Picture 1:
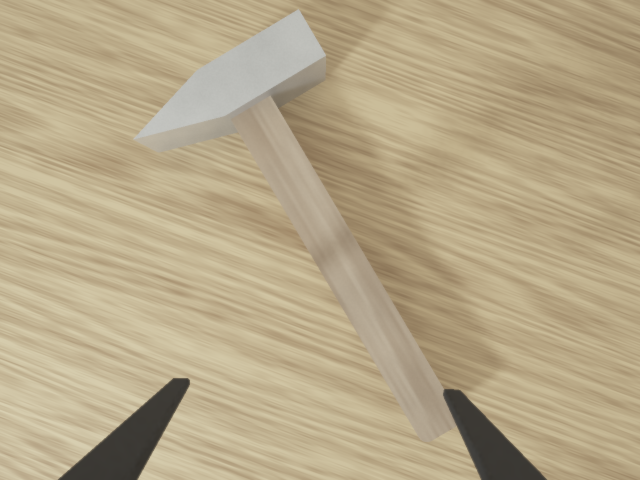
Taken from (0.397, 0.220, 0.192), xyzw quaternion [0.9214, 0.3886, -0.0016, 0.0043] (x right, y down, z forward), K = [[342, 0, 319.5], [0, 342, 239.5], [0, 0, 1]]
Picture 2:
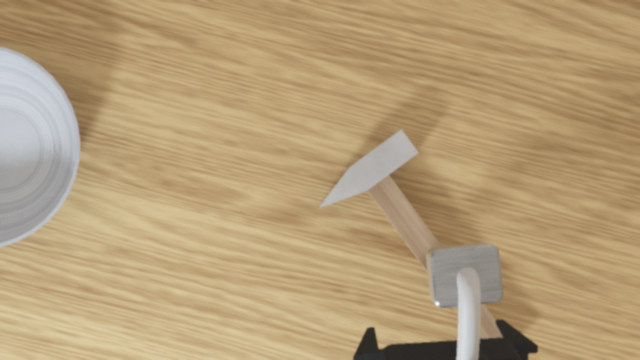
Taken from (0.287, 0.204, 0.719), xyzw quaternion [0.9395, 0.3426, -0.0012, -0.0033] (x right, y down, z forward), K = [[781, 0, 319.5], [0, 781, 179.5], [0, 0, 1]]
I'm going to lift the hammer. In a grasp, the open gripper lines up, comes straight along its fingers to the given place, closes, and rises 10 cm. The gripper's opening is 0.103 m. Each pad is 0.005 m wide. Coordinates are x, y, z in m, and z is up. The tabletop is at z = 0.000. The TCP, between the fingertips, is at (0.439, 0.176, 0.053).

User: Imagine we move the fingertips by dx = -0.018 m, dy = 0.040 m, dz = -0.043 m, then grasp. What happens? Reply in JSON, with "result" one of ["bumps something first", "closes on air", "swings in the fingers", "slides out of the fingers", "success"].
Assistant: {"result": "swings in the fingers"}

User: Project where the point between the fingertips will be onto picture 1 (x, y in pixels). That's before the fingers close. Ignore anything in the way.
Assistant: (349, 275)
